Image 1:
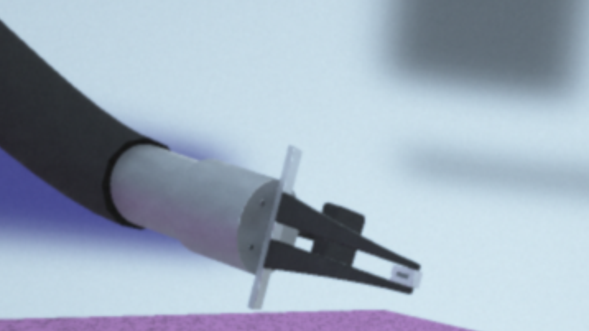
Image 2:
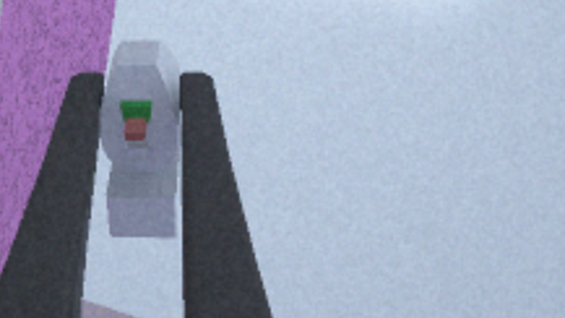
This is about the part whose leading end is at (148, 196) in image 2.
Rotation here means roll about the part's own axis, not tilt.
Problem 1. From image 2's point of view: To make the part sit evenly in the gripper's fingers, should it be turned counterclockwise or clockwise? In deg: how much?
4 degrees counterclockwise
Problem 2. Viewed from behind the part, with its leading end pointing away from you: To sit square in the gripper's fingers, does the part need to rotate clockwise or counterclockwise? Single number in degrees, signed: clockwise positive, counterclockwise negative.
-4
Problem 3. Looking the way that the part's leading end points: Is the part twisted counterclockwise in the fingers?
no
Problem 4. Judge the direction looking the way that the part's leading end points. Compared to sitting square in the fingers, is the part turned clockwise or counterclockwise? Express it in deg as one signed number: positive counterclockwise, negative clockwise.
-4
